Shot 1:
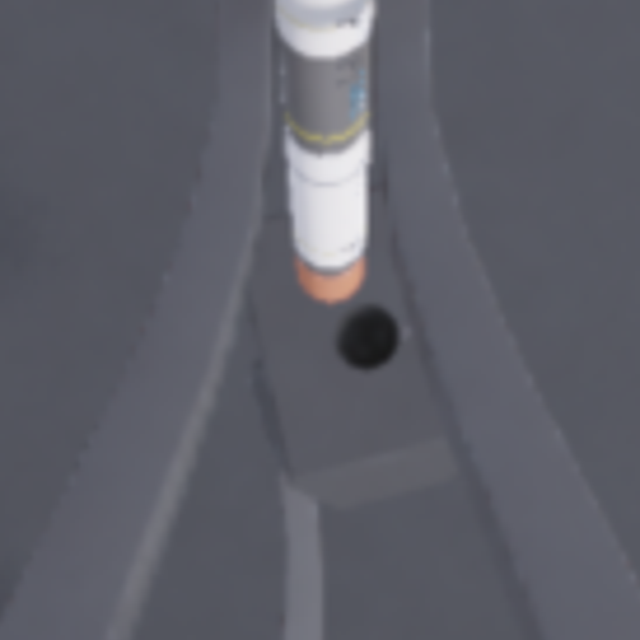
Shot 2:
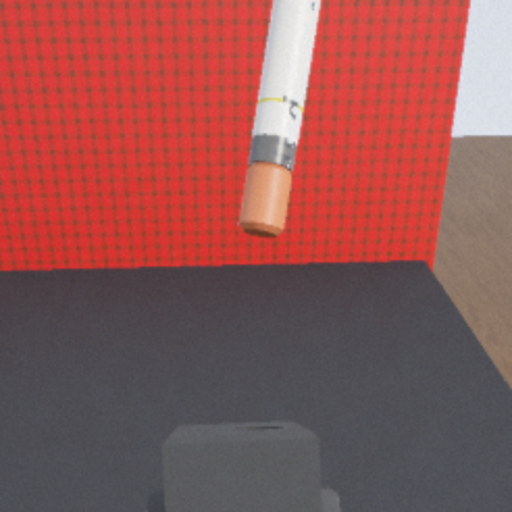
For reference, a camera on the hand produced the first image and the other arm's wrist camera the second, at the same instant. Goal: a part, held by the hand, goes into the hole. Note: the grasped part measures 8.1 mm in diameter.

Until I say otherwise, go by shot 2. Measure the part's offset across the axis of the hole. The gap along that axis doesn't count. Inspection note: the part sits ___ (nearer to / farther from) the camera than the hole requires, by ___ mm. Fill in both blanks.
Farther from, 2.2 mm
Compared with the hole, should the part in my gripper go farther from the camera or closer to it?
It should go closer to the camera.
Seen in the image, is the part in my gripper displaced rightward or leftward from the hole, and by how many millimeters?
Rightward, 1.9 mm
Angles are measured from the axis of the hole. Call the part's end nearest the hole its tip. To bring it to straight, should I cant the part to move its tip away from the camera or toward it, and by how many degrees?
Tip away from the camera, 2°
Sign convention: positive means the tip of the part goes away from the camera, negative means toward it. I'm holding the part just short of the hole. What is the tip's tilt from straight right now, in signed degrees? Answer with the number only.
-2
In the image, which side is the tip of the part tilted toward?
Left
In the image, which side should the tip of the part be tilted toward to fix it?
Right
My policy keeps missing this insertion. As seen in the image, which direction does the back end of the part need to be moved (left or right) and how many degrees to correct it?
Left, 11 degrees
